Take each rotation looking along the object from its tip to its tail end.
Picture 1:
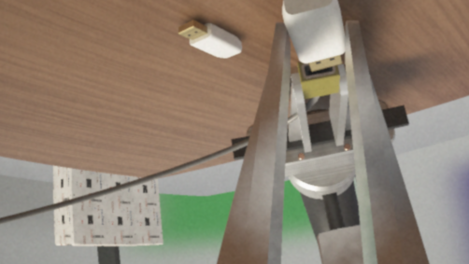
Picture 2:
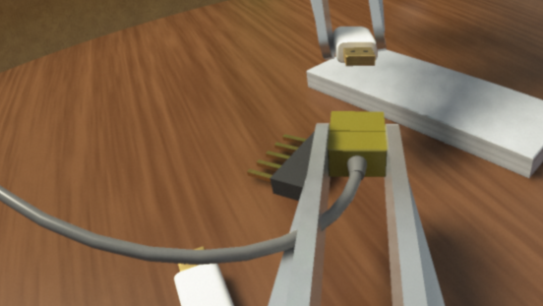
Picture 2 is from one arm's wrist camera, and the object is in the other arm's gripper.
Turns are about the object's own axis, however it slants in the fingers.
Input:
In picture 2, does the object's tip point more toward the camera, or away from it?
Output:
toward
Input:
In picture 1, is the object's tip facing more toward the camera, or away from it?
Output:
away
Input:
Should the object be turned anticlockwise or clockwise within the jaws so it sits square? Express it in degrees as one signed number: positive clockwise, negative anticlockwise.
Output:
-11
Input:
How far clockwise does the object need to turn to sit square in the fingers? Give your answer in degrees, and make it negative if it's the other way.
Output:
-11
